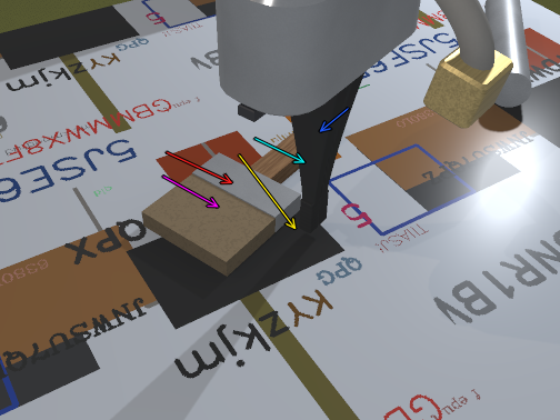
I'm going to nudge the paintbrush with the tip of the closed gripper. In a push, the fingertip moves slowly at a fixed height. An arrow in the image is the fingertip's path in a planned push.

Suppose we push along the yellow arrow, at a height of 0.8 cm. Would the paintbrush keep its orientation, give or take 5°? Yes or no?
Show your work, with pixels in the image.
The push goes from (239, 155) to (294, 228).
In the image, it goes mostly down.
The center of mass is at (247, 190).
The push's line passes right of the center of mass.
Pushing down, right of the center of mass, turns it clockwise.
Answer: No
